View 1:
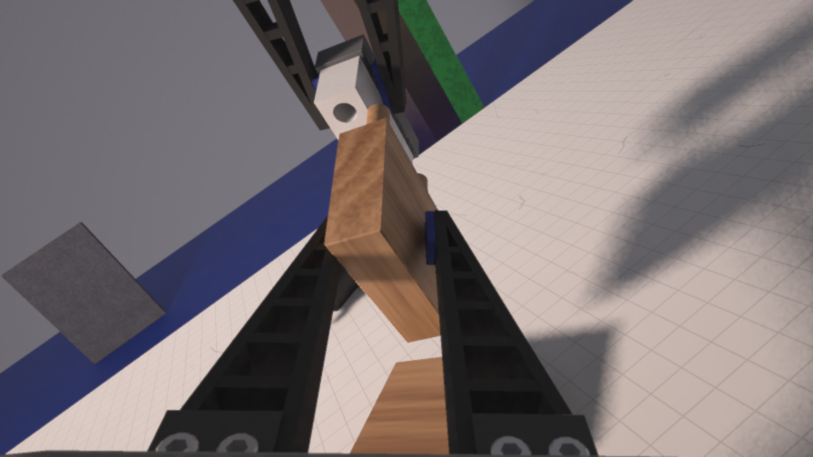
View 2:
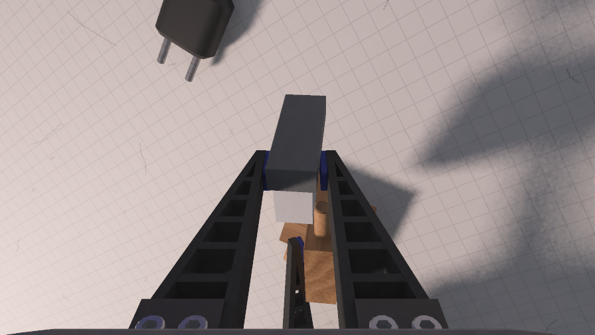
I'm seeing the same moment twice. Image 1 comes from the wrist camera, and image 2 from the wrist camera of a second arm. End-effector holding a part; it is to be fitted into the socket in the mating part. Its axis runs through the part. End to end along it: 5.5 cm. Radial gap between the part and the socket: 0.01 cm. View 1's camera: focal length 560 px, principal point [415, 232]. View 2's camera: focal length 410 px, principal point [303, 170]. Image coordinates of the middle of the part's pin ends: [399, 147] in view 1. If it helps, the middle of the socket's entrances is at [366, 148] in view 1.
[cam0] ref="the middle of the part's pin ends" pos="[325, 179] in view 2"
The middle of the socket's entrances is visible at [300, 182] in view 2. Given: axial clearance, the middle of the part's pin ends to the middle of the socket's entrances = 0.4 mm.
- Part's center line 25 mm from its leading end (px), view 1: [397, 206]
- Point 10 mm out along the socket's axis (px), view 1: [364, 170]
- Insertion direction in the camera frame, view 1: [0.01, -0.75, 0.67]
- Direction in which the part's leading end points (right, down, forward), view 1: [0.00, -0.76, 0.66]
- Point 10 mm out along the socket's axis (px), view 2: [301, 200]
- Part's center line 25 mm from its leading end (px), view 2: [325, 220]
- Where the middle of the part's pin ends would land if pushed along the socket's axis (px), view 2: [325, 178]
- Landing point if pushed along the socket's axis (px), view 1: [399, 147]
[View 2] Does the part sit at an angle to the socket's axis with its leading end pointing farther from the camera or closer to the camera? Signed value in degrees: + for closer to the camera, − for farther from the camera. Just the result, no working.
1
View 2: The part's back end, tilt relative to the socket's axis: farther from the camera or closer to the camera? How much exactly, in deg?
1 degree farther
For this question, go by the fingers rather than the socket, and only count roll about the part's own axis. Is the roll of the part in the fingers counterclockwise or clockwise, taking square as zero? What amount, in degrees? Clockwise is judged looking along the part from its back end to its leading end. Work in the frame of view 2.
24 degrees counterclockwise
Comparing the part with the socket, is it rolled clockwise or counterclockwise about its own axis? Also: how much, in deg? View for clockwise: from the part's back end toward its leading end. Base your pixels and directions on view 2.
0 degrees
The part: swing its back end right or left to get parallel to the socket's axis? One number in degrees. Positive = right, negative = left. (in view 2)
0
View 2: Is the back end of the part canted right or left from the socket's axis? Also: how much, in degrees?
0 degrees
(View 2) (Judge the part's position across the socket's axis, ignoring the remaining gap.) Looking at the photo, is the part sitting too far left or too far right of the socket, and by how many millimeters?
Too far right, 10.0 mm
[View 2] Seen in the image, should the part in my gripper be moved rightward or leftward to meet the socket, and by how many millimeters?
Leftward, 10.0 mm
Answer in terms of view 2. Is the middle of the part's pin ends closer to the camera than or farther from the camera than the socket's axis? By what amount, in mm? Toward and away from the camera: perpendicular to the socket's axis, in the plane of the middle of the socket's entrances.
2.2 mm farther
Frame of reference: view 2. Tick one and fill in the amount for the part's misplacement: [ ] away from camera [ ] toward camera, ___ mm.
Away from camera, 2.2 mm
